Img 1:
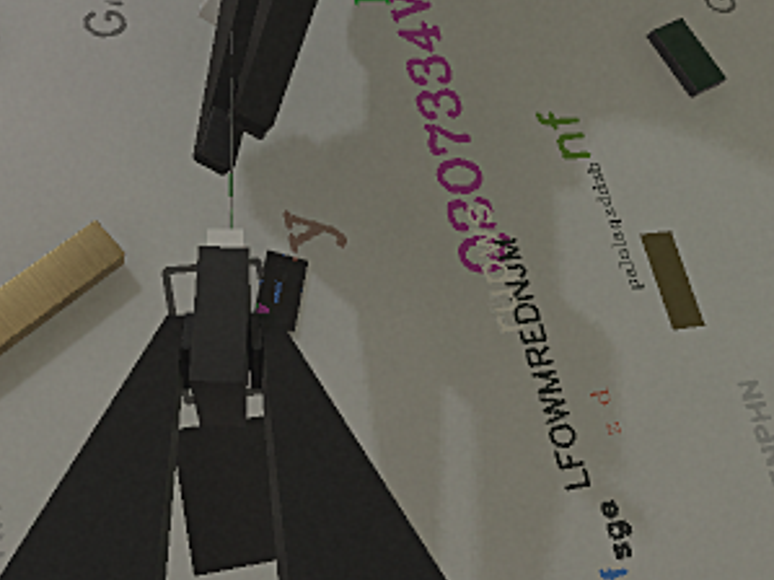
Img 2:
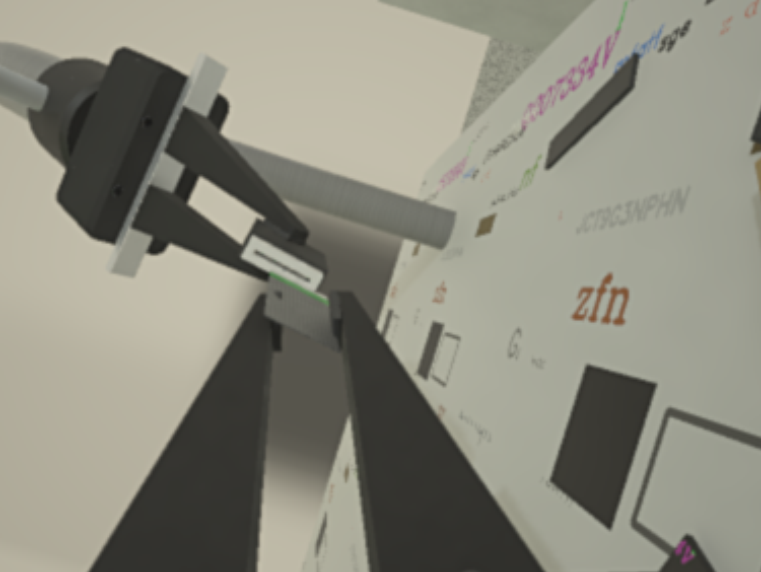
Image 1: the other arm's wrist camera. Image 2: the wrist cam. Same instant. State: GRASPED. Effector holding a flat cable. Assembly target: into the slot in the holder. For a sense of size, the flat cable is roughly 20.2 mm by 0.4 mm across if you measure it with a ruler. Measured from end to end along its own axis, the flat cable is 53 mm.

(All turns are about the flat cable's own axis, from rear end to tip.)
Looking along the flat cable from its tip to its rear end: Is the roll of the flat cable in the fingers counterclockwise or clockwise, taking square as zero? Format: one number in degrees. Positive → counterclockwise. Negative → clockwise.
30
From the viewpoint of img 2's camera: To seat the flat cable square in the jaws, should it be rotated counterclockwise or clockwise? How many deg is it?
30° counterclockwise
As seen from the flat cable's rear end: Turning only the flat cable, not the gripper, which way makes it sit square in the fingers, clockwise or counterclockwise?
counterclockwise
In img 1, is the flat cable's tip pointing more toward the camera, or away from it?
toward
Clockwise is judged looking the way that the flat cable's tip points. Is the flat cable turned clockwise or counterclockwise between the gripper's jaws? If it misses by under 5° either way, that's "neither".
clockwise
